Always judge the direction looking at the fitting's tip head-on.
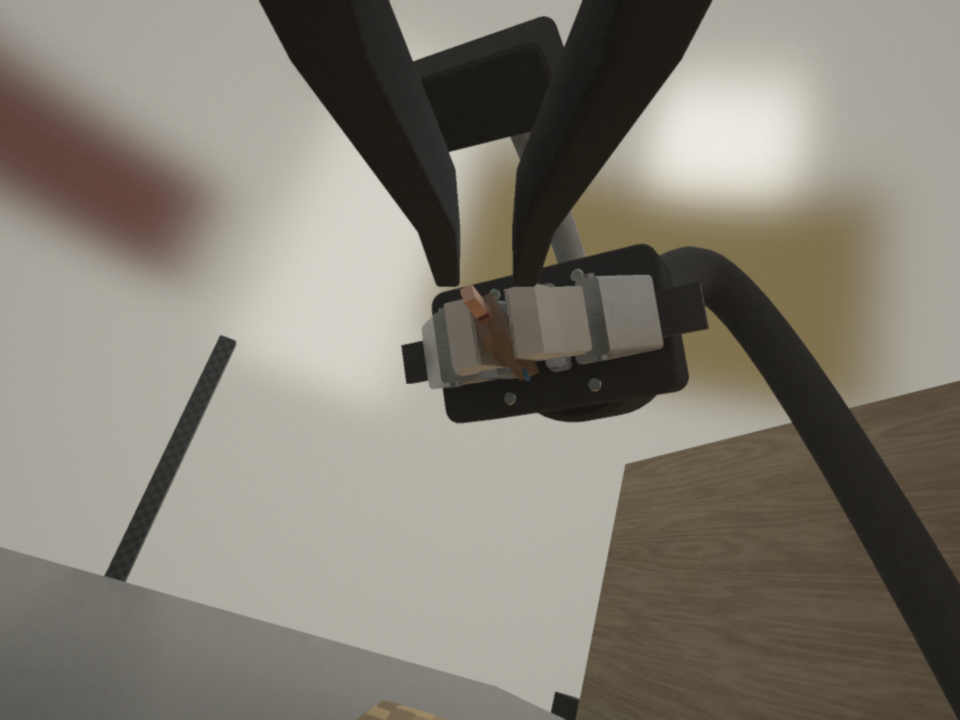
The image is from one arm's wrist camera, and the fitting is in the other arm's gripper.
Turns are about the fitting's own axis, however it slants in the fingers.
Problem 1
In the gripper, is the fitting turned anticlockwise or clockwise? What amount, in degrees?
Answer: 18.7° anticlockwise
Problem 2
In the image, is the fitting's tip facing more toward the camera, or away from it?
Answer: toward
